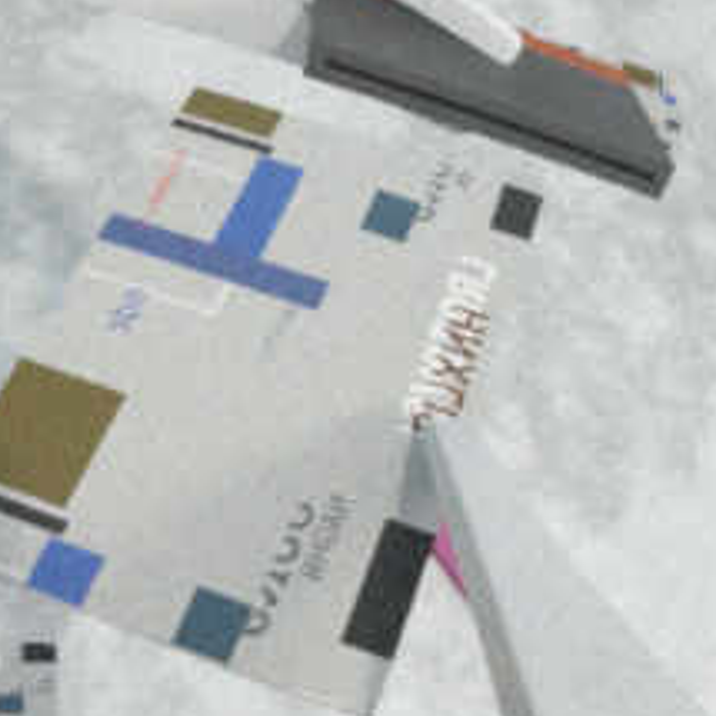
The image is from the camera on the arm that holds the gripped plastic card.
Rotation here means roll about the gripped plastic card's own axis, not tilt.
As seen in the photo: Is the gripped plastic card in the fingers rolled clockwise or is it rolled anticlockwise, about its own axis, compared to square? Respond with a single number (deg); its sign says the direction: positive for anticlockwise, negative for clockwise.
-3
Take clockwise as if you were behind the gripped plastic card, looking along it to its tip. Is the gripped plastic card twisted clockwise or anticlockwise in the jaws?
Clockwise
